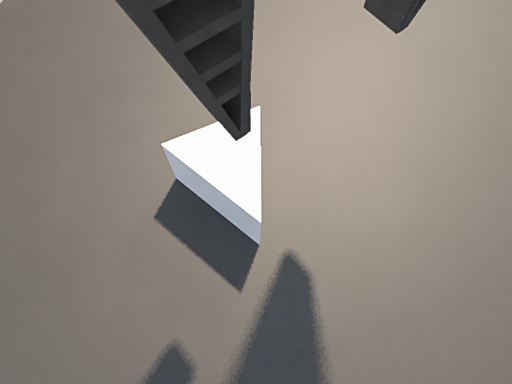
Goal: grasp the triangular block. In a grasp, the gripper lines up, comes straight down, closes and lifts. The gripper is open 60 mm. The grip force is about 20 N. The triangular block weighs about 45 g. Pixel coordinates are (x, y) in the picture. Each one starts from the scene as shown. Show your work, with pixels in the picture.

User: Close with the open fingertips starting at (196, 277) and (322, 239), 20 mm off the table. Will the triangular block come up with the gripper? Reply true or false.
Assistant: Way in: clear.
Between the pads: nothing. They close 3 mm to the side of it.
Answer: false

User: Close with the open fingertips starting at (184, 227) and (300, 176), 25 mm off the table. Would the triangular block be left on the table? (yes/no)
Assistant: Way in: clear.
The fingers overlap it by 12 mm from their tips.
Width at the pads: 21 mm
Once gripped, the pads press on it about 25° from head-on.
Weight: about 45 g
Center of mass: (229, 172), 19 mm horizontally from the middle of where it's gripped
The pads can hold that.
Answer: no

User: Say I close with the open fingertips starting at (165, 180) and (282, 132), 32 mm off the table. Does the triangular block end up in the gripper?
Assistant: Way in: clear.
The fingers overlap it by 4 mm from their tips.
Width at the pads: 42 mm
Once gripped, the pads press on it about 25° from head-on.
Weight: about 45 g
Center of mass: (229, 172), 2 mm horizontally from the middle of where it's gripped
The pads can hold that.
Answer: Yes

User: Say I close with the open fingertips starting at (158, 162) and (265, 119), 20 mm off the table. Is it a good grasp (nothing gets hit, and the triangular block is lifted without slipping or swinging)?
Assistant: Way in: clear.
The fingers overlap it by 17 mm from their tips.
Width at the pads: 50 mm
Once gripped, the pads press on it head-on.
Weight: about 45 g
Center of mass: (229, 172), 17 mm horizontally from the middle of where it's gripped
The pads can hold that.
Answer: Yes.

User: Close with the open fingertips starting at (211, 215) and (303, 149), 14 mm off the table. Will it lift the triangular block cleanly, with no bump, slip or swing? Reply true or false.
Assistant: Way in: clear.
The fingers overlap it by 22 mm from their tips.
Width at the pads: 28 mm
Once gripped, the pads press on it about 25° from head-on.
Weight: about 45 g
Center of mass: (229, 172), 12 mm horizontally from the middle of where it's gripped
The pads can hold that.
Answer: true

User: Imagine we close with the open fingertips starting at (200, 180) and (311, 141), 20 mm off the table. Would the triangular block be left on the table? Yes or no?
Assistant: Way in: a finger hits the triangular block at (199, 174).
Answer: Yes

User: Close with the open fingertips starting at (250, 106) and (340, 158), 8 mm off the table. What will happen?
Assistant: Way in: clear.
Between the pads: nothing. They close 6 mm to the side of it.
Answer: The fingers miss it, and close on air.

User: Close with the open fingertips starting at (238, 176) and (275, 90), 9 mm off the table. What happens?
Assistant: Way in: a finger hits the triangular block at (249, 157).
Answer: A finger hits the triangular block on the way in.
